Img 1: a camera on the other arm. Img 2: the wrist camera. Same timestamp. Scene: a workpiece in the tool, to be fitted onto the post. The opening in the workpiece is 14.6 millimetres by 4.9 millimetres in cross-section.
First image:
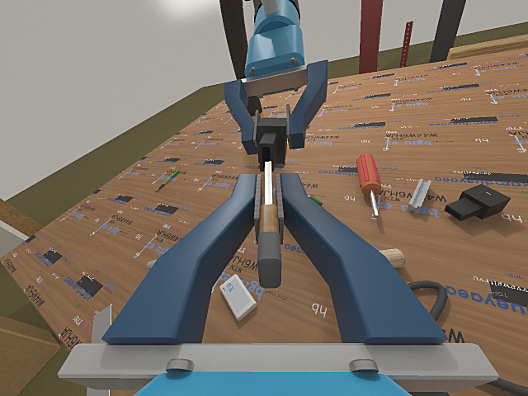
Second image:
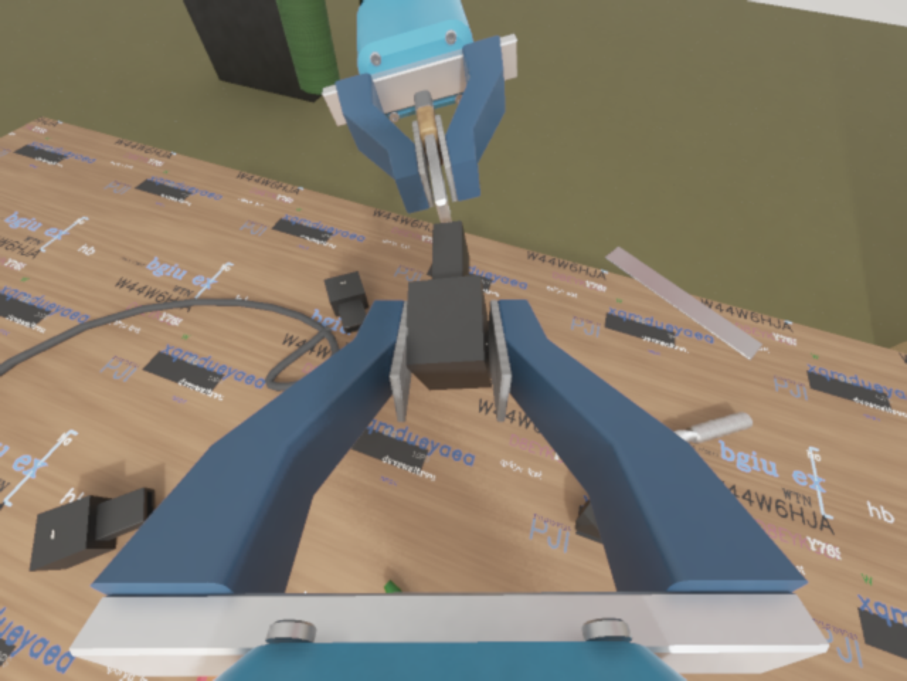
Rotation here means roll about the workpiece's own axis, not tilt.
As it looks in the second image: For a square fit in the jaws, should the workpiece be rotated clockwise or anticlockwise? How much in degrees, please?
clockwise, 9.6°
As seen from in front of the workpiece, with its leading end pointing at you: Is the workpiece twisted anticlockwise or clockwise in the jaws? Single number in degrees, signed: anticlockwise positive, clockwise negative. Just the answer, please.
-9.6
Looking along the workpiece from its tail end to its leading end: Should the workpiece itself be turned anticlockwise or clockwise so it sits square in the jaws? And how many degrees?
clockwise, 9.6°
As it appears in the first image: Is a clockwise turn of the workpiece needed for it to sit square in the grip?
no
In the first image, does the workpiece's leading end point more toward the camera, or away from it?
toward
